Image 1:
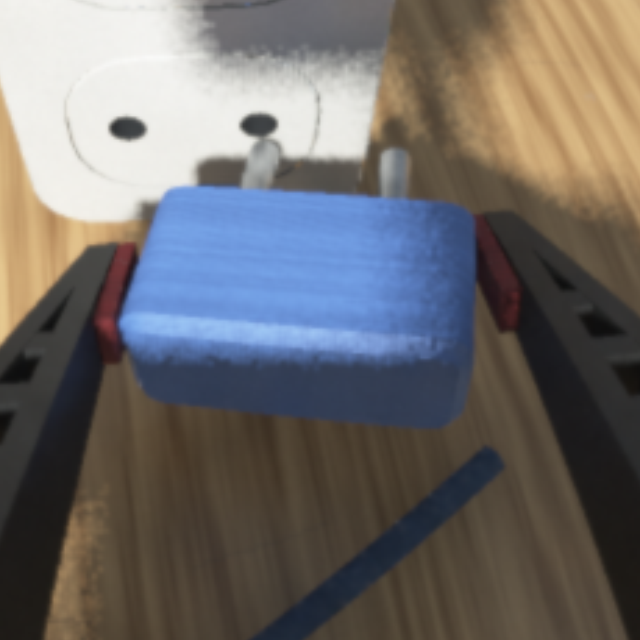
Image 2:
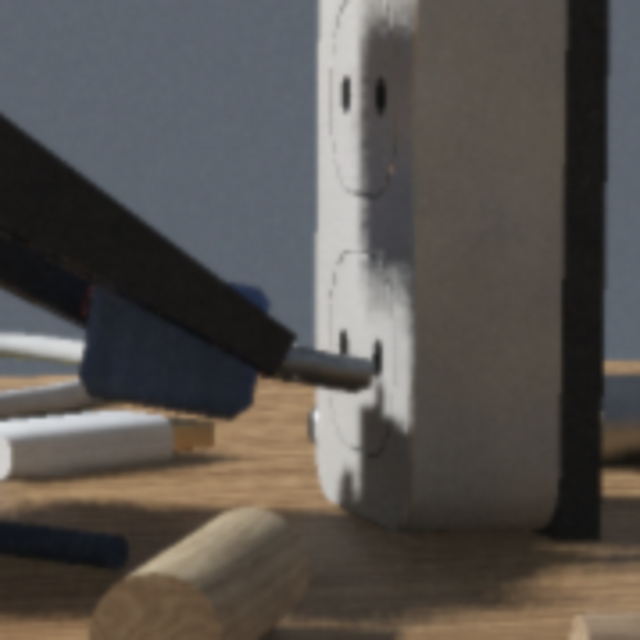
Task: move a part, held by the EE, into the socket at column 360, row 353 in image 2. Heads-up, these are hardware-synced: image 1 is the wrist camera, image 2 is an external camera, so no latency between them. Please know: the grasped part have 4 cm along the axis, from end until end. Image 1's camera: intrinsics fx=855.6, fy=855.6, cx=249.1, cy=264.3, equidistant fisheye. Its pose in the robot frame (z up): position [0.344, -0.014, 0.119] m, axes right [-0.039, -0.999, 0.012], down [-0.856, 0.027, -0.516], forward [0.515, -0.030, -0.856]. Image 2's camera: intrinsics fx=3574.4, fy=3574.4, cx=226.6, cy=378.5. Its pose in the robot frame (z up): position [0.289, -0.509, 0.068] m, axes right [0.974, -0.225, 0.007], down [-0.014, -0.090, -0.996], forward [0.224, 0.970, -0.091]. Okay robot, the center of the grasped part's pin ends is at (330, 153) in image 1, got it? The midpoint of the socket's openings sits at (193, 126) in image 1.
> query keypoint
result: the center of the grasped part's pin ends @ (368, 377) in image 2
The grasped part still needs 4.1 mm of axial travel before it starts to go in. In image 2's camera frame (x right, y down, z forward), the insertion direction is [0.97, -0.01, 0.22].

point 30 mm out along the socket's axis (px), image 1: (193, 310)
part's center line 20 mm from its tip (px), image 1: (313, 256)
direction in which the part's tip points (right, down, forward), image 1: [0.17, -0.75, 0.64]
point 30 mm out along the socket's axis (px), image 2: (158, 355)
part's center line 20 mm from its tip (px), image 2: (227, 353)
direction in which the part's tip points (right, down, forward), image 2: [0.99, 0.17, 0.03]
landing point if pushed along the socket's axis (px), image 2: (396, 377)
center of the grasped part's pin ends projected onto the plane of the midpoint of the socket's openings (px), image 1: (327, 131)
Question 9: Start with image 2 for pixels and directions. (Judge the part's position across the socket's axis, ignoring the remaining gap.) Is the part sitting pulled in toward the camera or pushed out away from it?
Pulled in toward the camera, 19.4 mm.
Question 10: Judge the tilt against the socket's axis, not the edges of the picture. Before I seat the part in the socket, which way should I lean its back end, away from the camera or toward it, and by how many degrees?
Toward the camera, by 12 degrees.
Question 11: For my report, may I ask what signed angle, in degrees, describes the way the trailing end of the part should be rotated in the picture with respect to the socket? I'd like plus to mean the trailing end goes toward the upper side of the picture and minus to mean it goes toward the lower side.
-10°
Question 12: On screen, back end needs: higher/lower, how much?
Lower, 10°
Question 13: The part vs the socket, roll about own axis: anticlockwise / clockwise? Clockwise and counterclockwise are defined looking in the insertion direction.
anticlockwise
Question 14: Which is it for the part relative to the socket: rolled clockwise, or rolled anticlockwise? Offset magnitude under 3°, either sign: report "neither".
anticlockwise
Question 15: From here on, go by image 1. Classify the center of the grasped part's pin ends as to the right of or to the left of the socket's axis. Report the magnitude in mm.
19.5 mm right
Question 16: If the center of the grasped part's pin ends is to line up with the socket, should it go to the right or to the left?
left
